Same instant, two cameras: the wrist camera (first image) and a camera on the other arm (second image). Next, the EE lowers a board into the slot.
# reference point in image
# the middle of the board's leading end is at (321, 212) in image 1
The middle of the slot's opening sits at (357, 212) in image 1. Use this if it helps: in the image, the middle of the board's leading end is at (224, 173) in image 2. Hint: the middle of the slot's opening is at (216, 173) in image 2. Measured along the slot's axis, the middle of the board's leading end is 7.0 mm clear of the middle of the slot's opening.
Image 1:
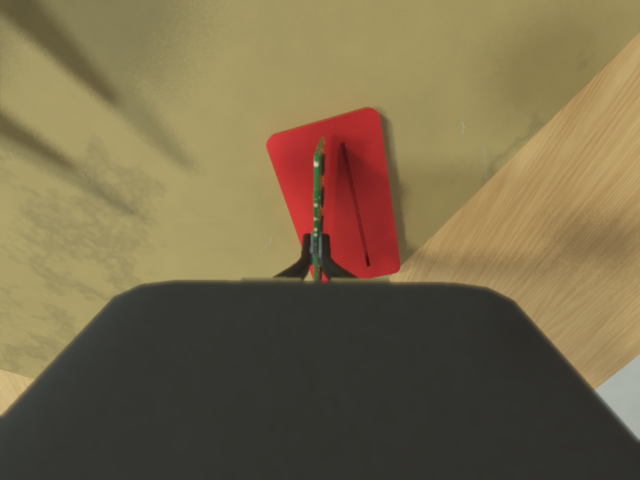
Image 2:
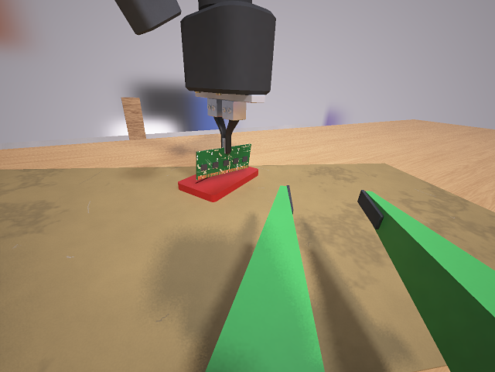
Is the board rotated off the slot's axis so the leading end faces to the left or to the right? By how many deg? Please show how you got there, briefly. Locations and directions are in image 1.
Leading end at (321, 212)
30 mm back along its center line: (315, 245)
If it were straight, that would be at (322, 243)
The difference has a component of 7.0 px to the left
At about 2.46 px/mm, that's 7.0 / 2.46 = 2.8 mm
Its tail end leans asin(2.8 / 30) = 5° that way, so its leading end points to the right
So: right, 5°

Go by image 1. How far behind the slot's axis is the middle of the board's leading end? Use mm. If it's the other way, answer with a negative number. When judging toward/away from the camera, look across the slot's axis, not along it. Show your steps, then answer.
Image 1: leading end at (321, 212), slot at (357, 212)
Image 2: leading end at (224, 173), slot at (216, 173)
Let g be the gap along the axis, d the offset away from image 1's camera, and s the offset to the right in image 1
s ≈ -18.0 mm
In image 1 it looks -5.0 mm out along the axis: 0.43 g + 0.89 d + 0.13 s = -5.0
In image 2 it looks 0.1 mm out along the axis: 0.93 g + 0.27 d + 0.26 s = 0.1
Solving: g = 7.0 mm, d = -6.4 mm
So: -6.4

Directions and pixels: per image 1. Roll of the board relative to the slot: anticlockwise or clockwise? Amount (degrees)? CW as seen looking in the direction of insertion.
clockwise, 16°

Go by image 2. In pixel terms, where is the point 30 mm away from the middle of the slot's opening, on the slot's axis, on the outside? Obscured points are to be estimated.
(216, 149)

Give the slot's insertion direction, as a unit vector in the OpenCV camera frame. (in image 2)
[-0.04, 0.90, 0.43]

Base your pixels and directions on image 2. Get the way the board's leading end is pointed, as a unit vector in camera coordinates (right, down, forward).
[-0.12, 0.88, 0.46]

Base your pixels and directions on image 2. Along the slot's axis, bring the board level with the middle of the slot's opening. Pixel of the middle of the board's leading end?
(224, 178)

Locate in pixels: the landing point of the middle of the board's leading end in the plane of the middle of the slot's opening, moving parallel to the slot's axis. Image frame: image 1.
(321, 207)

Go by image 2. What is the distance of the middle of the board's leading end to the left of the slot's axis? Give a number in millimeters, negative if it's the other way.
-8.9

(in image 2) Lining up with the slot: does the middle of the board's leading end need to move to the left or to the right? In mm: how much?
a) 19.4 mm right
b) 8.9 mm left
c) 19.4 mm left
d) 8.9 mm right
b
